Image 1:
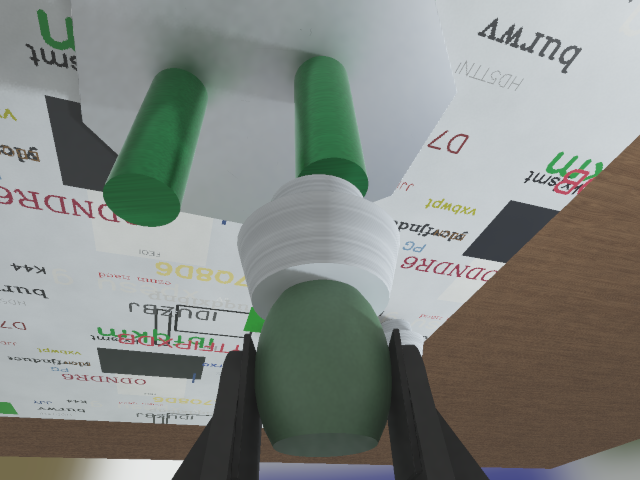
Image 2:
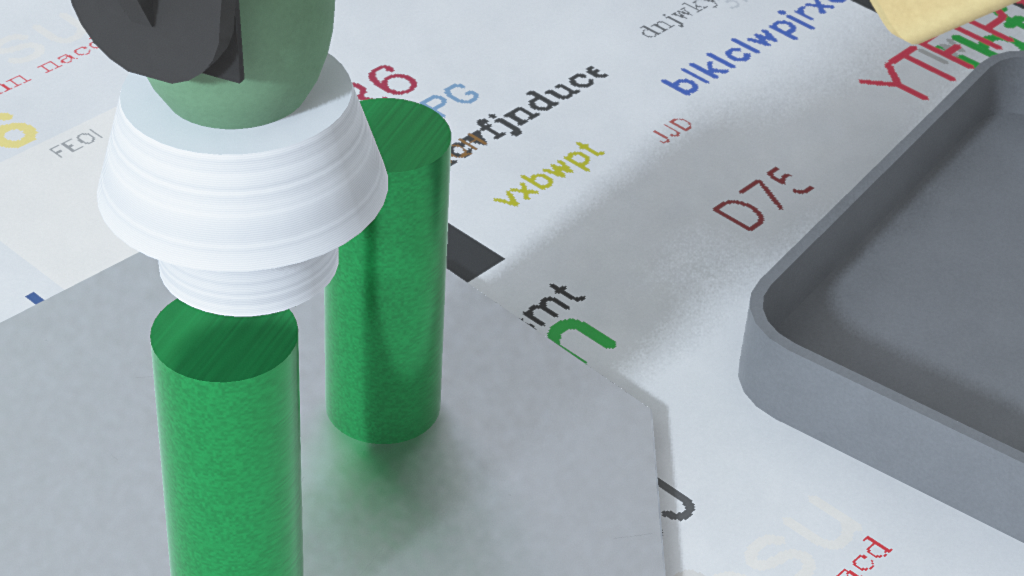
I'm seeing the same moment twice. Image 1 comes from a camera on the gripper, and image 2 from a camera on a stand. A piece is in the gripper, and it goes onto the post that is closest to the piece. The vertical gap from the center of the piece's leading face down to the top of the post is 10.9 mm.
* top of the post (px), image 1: (331, 187)
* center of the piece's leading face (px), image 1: (317, 209)
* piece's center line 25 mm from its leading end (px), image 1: (320, 286)
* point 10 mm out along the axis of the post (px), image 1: (334, 211)
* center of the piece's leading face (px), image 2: (249, 262)
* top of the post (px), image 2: (224, 332)
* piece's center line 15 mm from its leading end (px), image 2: (243, 177)
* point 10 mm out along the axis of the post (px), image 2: (221, 280)
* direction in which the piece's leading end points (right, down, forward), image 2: [-0.02, 0.79, 0.62]
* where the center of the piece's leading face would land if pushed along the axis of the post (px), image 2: (251, 318)
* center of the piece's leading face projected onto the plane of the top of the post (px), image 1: (315, 183)
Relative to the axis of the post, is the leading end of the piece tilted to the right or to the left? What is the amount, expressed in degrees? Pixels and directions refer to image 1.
1° right
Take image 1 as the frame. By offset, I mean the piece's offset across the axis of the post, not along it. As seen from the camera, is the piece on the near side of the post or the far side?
near
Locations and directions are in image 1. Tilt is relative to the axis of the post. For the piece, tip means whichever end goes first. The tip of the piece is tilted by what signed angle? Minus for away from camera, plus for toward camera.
+2°
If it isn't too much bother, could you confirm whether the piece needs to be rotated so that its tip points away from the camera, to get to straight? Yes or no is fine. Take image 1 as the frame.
Yes
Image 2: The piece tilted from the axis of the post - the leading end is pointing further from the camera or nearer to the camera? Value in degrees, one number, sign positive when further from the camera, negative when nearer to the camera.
-2
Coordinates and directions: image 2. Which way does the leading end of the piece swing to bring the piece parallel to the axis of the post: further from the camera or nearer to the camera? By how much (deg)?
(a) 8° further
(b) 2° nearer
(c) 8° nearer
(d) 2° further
d
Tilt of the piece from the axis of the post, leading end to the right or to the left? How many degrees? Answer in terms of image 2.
1° right
